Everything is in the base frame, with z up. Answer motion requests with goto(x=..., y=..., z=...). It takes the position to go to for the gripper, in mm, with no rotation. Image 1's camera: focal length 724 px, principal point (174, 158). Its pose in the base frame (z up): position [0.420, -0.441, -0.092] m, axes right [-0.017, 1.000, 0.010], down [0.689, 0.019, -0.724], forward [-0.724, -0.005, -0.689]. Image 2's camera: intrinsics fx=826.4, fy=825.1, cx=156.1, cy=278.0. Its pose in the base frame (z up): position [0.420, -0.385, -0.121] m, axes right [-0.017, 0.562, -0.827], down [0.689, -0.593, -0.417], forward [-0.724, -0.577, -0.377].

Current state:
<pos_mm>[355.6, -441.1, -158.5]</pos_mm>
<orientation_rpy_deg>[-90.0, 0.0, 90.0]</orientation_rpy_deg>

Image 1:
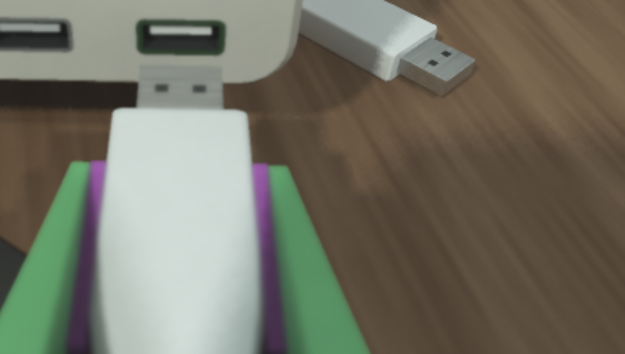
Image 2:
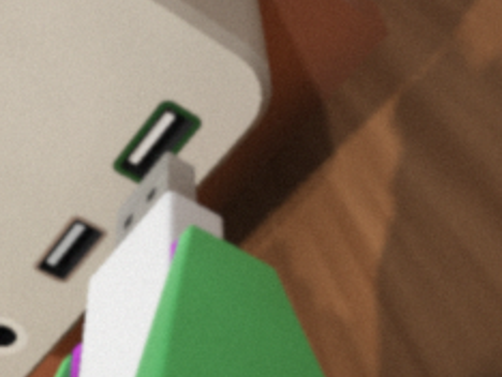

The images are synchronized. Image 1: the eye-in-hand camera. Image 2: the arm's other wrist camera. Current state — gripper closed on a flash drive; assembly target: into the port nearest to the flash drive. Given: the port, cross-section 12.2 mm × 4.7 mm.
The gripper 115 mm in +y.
goto(x=355.6, y=-326.1, z=-158.5)
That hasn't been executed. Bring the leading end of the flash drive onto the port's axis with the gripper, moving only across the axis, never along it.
goto(x=355.6, y=-441.2, z=-158.4)
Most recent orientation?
[-90.0, 0.0, 90.0]
